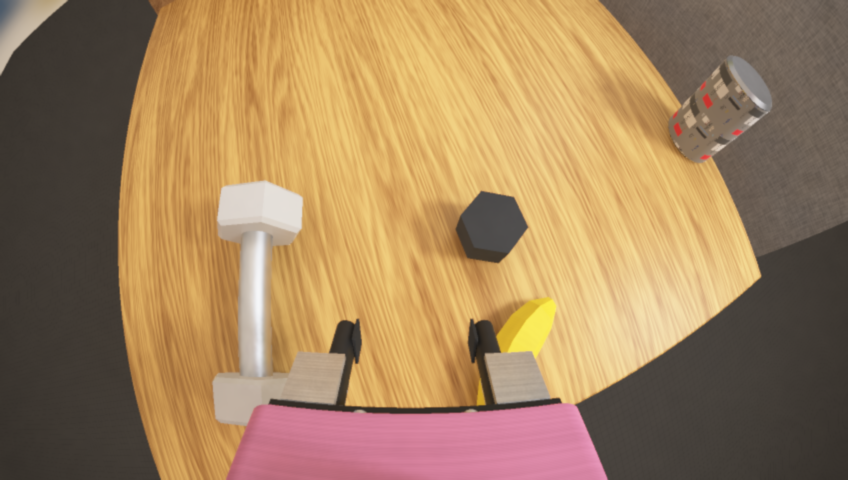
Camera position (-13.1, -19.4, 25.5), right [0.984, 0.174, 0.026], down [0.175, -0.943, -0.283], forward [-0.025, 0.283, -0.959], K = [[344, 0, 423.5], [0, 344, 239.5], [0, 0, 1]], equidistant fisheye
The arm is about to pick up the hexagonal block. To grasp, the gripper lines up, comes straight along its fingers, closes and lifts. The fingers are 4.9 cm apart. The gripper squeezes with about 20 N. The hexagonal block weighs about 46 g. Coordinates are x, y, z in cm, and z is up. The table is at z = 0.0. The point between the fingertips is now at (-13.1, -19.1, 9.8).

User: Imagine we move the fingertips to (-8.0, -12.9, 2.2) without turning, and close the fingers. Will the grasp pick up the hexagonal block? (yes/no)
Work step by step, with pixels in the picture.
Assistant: Open fingertips: (467, 258) and (533, 257)
Their height above the table: 2.2 cm
Way in: clear.
The fingers overlap it by 0.7 cm from their tips.
They only catch its edge, so the first finger pushes it aside.
Answer: no

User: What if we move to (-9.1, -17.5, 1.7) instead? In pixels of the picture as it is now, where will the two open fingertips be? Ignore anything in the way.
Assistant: (440, 322) and (509, 320)

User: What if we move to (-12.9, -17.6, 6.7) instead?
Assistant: (379, 307) and (468, 306)

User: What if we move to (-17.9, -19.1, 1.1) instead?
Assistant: (316, 319) and (383, 321)

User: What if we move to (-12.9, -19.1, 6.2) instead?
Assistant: (374, 333) and (462, 332)

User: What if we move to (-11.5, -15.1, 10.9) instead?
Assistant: (412, 247) and (519, 247)

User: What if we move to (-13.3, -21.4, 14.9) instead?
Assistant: (316, 396) and (474, 398)

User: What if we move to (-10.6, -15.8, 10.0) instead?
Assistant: (427, 271) and (529, 270)

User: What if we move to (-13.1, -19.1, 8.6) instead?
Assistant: (364, 331) and (464, 331)
